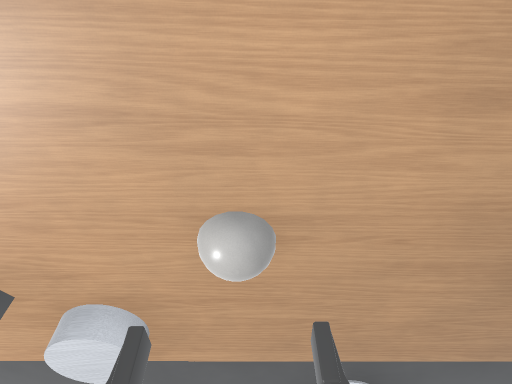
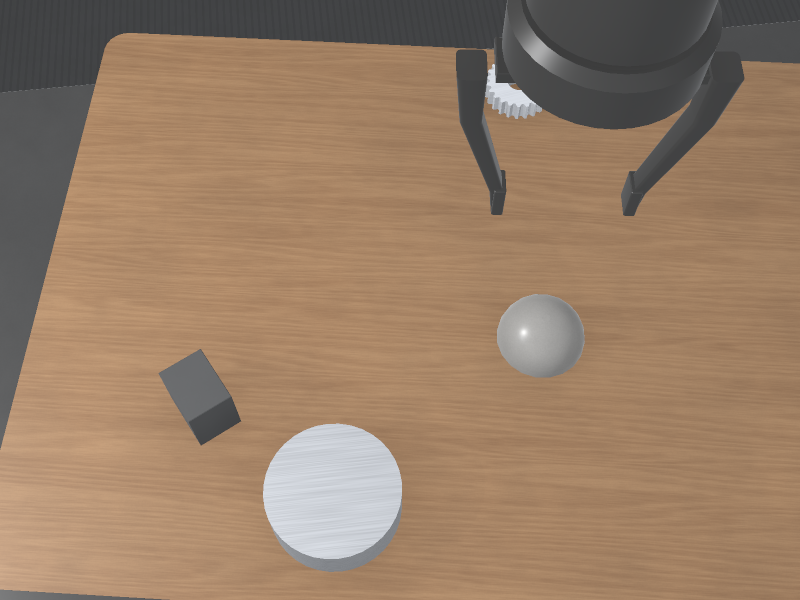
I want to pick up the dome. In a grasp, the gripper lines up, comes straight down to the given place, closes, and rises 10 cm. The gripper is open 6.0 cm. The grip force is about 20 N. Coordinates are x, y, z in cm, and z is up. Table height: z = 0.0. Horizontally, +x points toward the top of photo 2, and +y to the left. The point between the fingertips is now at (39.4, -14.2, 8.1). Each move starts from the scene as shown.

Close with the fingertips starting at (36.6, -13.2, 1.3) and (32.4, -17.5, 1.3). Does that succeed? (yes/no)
no

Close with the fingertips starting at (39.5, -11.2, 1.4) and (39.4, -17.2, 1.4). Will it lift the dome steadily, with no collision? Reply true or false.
false

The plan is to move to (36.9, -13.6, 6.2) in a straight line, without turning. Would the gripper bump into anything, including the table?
No.
